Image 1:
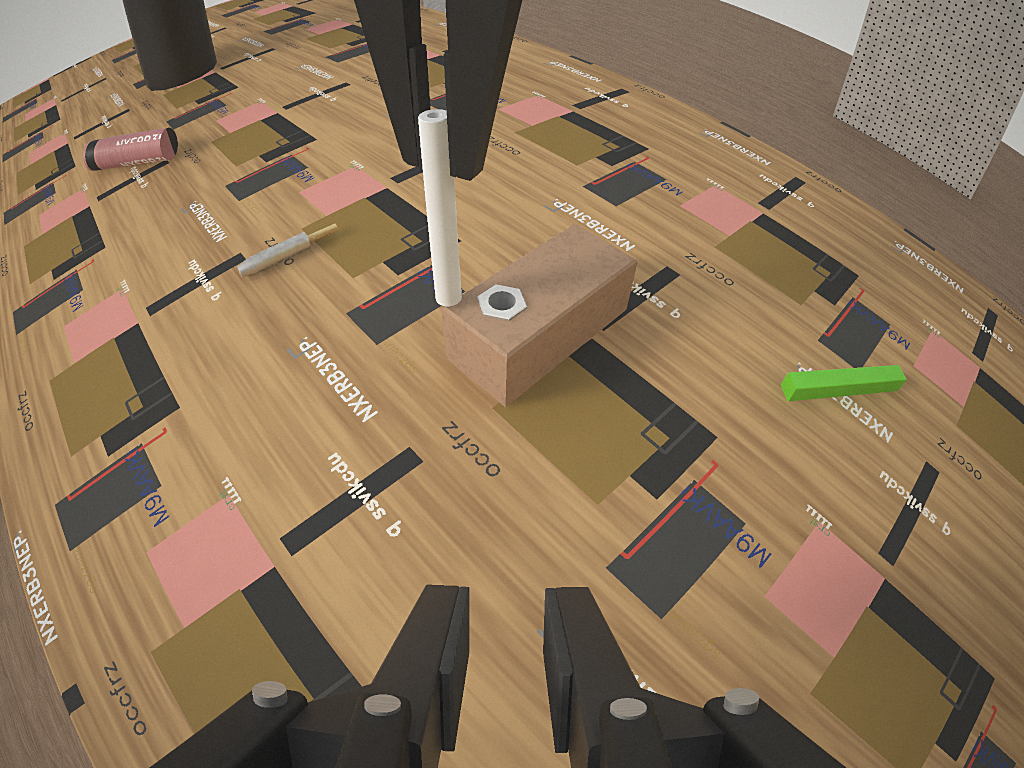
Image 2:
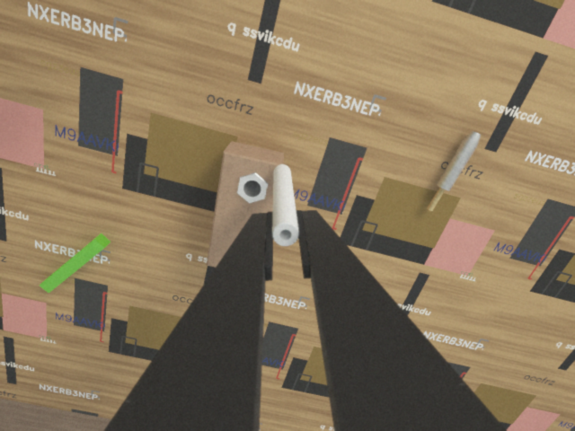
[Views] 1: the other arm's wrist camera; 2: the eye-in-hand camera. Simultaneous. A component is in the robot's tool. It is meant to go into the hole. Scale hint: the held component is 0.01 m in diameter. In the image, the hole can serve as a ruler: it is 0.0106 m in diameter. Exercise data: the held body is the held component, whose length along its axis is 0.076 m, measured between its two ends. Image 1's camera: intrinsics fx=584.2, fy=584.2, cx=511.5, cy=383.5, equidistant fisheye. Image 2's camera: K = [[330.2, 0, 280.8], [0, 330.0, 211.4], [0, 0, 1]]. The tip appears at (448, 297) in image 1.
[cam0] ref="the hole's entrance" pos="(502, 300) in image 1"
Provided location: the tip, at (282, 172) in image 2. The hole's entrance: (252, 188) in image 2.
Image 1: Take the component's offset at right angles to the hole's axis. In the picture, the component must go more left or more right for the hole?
More right
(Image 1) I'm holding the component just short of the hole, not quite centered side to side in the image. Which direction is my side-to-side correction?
Rightward.
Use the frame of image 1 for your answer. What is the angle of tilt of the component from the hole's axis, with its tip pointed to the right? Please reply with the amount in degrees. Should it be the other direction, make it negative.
1
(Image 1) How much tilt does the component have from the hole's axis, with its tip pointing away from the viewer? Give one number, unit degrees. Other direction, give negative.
-2
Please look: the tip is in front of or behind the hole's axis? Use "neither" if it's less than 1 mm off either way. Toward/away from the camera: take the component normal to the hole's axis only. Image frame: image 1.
behind
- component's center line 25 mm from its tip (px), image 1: (444, 245)
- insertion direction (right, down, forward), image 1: [-0.03, 0.61, 0.79]
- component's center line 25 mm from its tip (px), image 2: (283, 187)
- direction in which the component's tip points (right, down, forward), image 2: [-0.01, -0.42, 0.91]
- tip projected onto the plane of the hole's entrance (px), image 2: (282, 172)
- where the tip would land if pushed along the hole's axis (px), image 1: (448, 298)
